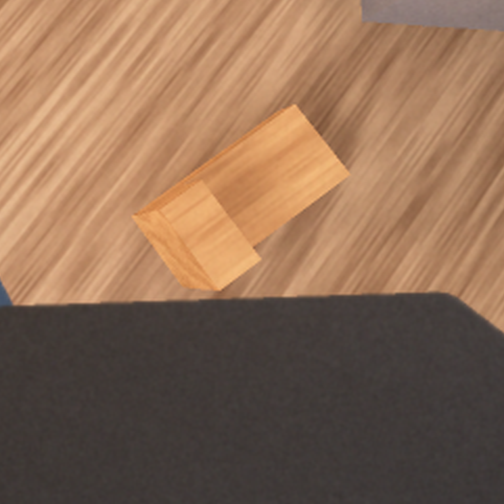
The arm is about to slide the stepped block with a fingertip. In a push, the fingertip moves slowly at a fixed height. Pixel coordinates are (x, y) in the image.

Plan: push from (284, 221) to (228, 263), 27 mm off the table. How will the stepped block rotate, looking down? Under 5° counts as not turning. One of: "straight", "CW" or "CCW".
CW
